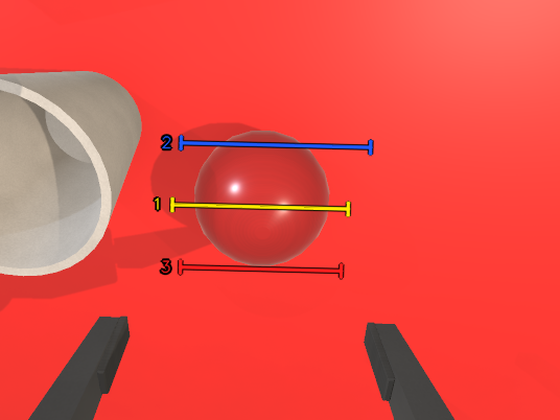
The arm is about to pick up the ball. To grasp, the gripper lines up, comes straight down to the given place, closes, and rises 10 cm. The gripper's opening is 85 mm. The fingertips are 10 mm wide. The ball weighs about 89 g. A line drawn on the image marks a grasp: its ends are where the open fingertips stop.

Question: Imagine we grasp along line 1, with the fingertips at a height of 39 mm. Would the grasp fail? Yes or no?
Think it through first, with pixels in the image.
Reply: Open fingertips: [172, 204] and [348, 209]
Way in: clear.
The fingers overlap it by 27 mm from their tips.
Width at the pads: 63 mm
Once gripped, the pads press on it about 10° from head-on.
Weight: about 89 g
Center of mass: [261, 197], 2 mm horizontally from the middle of where it's gripped
The pads can hold that.
Answer: No
